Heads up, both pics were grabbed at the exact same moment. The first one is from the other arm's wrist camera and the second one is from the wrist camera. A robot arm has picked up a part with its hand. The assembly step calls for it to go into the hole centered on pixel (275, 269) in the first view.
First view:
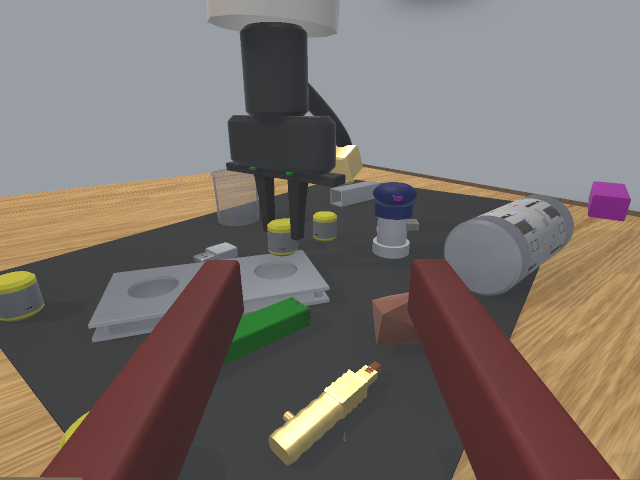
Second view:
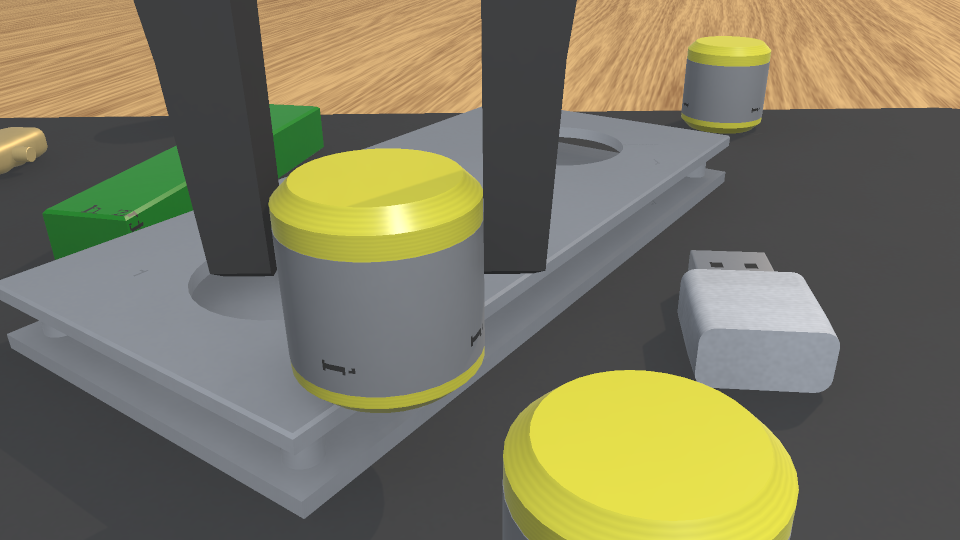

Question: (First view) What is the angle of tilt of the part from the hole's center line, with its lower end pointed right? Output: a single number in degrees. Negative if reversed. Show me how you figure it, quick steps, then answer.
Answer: Lower end at [283, 251]
20 mm back along its center line: [282, 226]
If it were straight, that would be at [282, 226]
The difference has a component of 0.2 px right
At about 1.37 px/mm, that's 0.2 / 1.37 = 0.1 mm
Its top leans asin(0.1 / 20) = 0° that way
Answer: 0

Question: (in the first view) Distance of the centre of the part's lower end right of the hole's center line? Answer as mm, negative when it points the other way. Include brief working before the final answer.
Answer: Lower end at [283, 251], hole at [275, 269]
Gap along the axis ≈ 0.2 mm
Pushed straight in, it lands at [283, 252]
Its miss has a component of 8.2 px right
Scale that way ≈ 1.41 px/mm
Offset = 8.2 / 1.41 = 5.8 mm
Answer: 5.8

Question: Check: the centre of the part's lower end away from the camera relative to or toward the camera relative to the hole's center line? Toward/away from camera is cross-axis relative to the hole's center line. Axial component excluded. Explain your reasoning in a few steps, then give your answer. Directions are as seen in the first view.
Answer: The first view: lower end at [283, 251], hole at [275, 269]
The second view: lower end at [390, 366], hole at [292, 271]
Let g be the gap along the axis, d the offset away from the first view's camera, and s the offset to the right in the first view
s ≈ 5.8 mm
In the first view it looks 13.3 mm out along the axis: 0.9 g + 0.43 d - 0.01 s = 13.3
In the second view it looks -12.2 mm out along the axis: 0.91 g - 0.37 d - 0.2 s = -12.2
Solving: g = 0.3 mm, d = 30.5 mm
Answer: away
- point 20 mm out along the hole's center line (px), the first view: [274, 242]
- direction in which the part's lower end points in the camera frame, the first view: [0.00, 0.94, 0.35]
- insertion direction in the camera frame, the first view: [0.00, 0.93, 0.36]
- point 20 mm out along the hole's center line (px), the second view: [275, 137]
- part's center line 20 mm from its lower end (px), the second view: [378, 204]
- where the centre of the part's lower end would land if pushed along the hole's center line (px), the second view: [390, 367]
